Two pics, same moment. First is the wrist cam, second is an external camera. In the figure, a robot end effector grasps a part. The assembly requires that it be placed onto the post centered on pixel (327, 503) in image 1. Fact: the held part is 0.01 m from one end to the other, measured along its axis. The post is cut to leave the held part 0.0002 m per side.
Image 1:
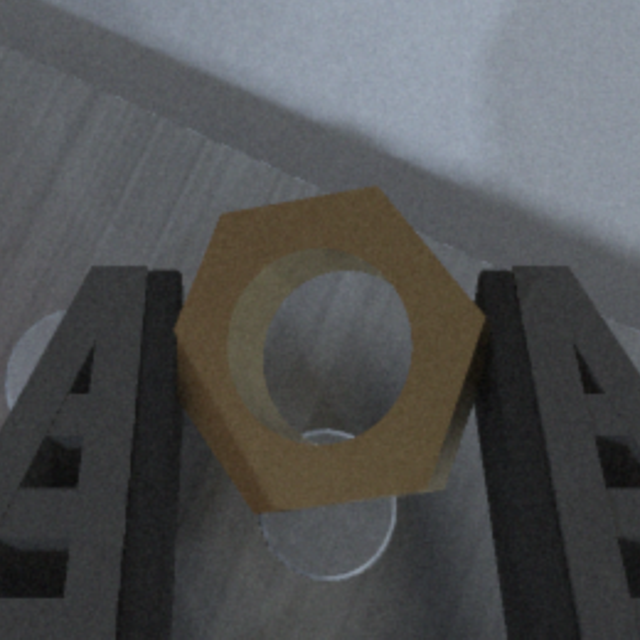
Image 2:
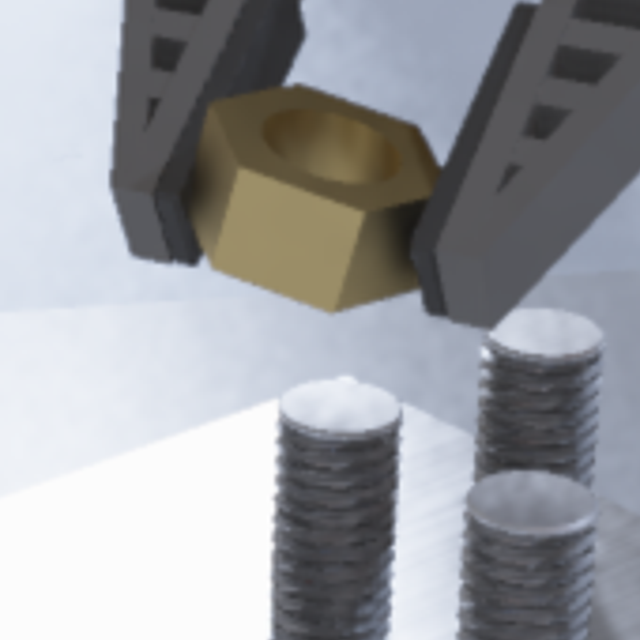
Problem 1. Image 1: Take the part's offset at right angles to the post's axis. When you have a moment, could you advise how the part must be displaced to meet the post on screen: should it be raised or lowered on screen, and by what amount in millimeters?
Lowered, 10.1 mm
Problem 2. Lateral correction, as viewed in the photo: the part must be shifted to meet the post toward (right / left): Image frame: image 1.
Left
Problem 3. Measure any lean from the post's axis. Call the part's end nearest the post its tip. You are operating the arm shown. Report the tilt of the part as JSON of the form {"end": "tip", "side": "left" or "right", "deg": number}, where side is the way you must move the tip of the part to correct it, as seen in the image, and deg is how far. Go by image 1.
{"end": "tip", "side": "left", "deg": 13}
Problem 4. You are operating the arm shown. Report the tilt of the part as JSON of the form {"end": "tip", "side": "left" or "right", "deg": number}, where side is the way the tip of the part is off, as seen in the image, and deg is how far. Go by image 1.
{"end": "tip", "side": "right", "deg": 13}
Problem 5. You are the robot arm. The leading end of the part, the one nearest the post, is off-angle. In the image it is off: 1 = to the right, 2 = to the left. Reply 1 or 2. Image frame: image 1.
1
